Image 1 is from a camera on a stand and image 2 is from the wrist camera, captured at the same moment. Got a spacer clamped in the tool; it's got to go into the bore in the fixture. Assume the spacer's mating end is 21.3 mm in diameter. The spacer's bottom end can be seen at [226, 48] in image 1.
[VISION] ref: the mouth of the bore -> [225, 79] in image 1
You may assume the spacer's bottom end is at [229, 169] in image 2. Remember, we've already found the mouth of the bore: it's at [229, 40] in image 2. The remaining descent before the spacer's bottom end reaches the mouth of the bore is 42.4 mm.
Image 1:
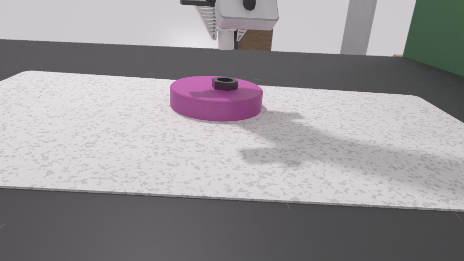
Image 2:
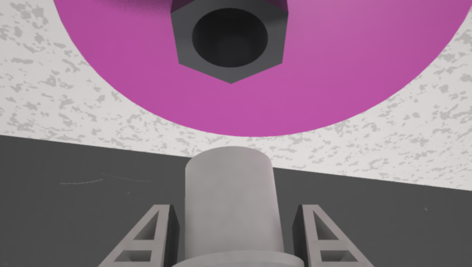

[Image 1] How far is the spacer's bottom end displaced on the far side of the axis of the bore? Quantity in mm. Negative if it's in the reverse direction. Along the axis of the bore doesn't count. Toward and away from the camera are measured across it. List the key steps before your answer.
Image 1: leading end at [226, 48], bore at [225, 79]
Image 2: leading end at [229, 169], bore at [229, 40]
Let g be the gap along the axis, d the offset away from image 1's camera, and s the offset to the right in image 1
s ≈ -1.1 mm
In image 1 it looks 42.2 mm out along the axis: 0.97 g + 0.24 d = 42.2
In image 2 it looks 30.9 mm out along the axis: 0.65 g + 0.74 d - 0.16 s = 30.9
Solving: g = 42.5 mm, d = 4.2 mm
So: +4.2

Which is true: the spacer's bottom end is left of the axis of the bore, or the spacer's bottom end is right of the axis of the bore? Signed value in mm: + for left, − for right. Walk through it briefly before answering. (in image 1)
Leading end at [226, 48], bore at [225, 79]
Gap along the axis ≈ 42.4 mm
Pushed straight in, it lands at [224, 78]
Its miss has a component of 0.8 px left
Scale that way ≈ 0.71 px/mm
Offset = 0.8 / 0.71 = 1.1 mm
So: +1.1
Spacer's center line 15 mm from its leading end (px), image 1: [226, 37]
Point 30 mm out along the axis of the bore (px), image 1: [226, 58]
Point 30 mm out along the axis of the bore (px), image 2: [228, 118]
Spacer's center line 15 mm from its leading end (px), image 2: [232, 228]
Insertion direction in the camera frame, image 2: [0.00, -0.81, 0.58]
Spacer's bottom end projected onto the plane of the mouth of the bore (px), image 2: [230, 51]
